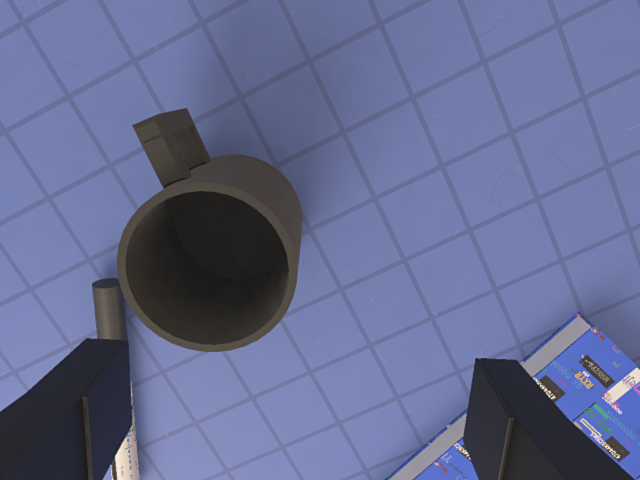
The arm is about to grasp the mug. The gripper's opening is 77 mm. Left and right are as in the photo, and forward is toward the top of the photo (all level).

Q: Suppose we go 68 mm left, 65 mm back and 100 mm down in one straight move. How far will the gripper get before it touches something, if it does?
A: All the way
